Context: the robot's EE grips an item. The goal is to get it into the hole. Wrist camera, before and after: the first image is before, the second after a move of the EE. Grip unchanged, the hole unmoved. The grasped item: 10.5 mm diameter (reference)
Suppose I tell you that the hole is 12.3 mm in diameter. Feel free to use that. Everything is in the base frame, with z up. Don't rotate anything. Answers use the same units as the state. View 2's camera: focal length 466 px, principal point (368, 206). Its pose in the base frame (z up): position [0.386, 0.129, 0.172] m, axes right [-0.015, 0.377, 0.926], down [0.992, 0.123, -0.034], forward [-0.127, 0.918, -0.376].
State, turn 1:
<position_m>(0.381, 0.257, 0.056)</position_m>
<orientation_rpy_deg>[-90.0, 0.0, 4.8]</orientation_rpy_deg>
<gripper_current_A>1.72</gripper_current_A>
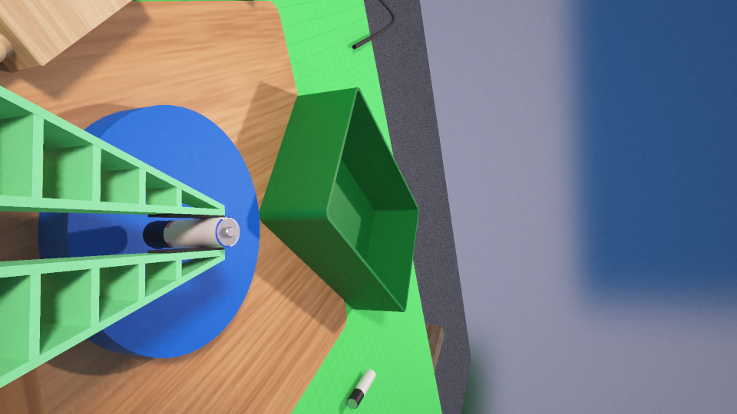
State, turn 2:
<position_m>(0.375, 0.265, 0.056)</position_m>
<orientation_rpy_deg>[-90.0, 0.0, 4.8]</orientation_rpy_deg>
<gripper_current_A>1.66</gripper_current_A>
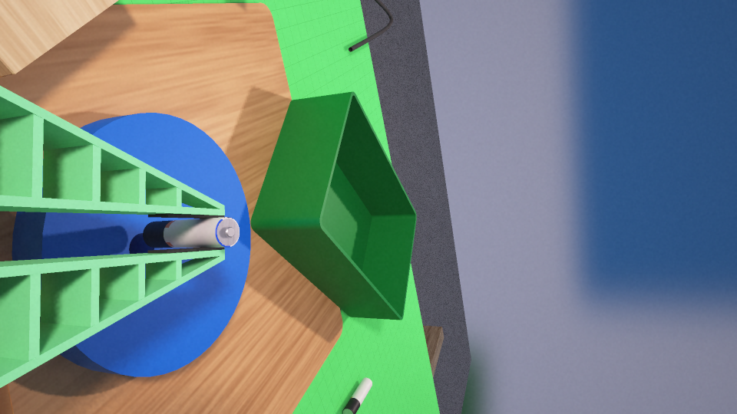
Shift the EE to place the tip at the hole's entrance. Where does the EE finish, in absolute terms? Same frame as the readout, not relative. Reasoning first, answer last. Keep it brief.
Now at (0.375, 0.265, 0.056)
Move by (0.005, 0.002, -0.008)
x: 0.375 + 0.005 = 0.380
y: 0.265 + 0.002 = 0.267
z: 0.056 - 0.008 = 0.048
Answer: (0.380, 0.267, 0.048)

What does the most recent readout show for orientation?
[-90.0, 0.0, 4.8]

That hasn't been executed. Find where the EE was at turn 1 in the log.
(0.381, 0.257, 0.056)
